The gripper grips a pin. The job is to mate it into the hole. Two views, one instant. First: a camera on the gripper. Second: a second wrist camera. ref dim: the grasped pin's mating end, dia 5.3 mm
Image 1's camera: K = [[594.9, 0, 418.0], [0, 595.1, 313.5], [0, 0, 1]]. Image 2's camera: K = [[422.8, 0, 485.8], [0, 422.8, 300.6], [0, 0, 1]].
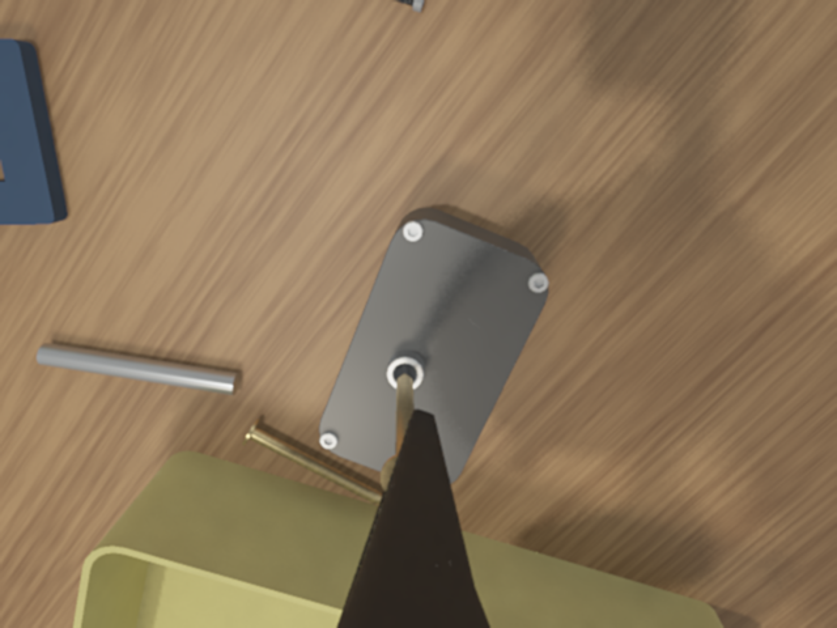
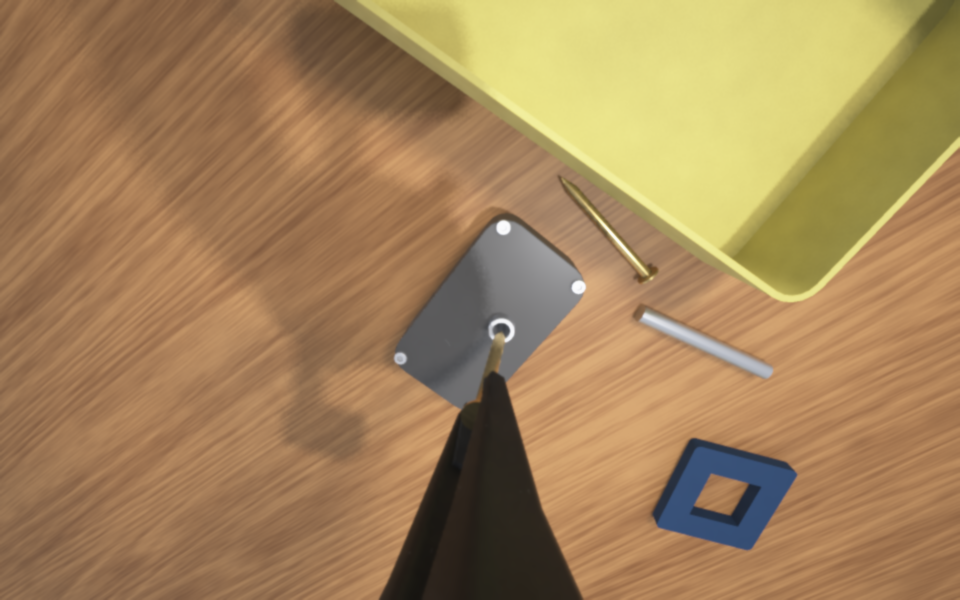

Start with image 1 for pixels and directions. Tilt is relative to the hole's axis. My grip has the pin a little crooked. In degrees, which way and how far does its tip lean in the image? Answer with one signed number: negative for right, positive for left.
4°
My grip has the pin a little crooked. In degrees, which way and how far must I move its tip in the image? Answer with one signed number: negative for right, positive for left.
-4°
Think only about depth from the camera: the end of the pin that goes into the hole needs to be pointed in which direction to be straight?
Toward the camera
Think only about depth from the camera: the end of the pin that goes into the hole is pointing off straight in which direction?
Away from the camera
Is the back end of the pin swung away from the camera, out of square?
No
